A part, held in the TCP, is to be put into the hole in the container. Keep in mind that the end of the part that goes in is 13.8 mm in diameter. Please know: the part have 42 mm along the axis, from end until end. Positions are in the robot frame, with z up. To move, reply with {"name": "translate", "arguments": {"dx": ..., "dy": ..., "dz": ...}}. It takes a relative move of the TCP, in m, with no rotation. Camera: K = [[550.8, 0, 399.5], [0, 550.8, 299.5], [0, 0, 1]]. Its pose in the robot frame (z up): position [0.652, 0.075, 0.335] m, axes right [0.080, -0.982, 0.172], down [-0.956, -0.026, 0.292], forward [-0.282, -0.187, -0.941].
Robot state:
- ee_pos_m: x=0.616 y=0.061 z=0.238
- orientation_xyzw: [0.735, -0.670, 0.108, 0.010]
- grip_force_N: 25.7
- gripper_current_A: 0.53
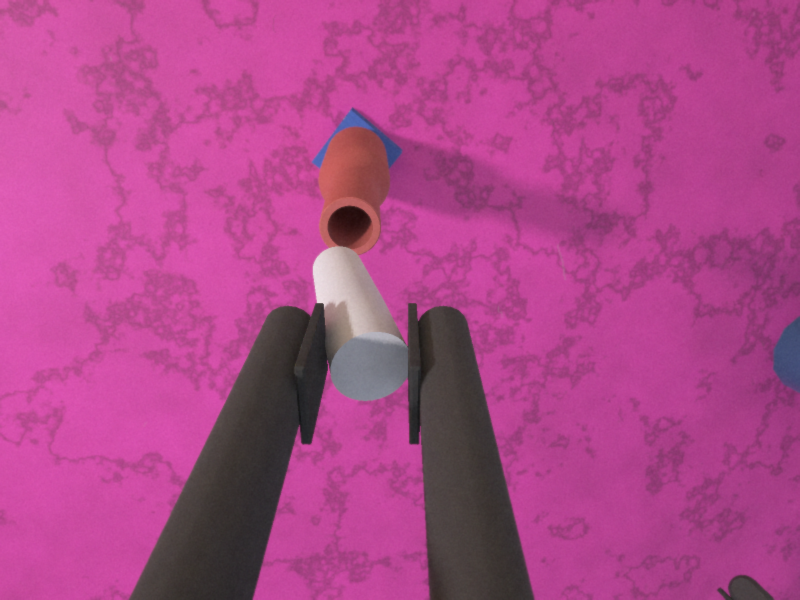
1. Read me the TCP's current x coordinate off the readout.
0.616
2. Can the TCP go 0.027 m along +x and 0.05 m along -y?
{"name": "translate", "arguments": {"dx": 0.027, "dy": -0.050, "dz": 0.000}}
